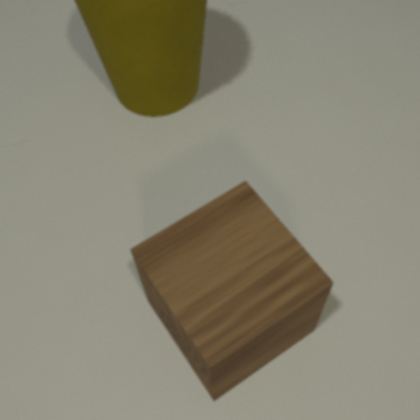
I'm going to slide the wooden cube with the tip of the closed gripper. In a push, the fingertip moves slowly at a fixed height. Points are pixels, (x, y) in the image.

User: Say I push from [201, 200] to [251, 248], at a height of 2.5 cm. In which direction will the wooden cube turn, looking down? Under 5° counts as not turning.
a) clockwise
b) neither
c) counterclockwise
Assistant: a
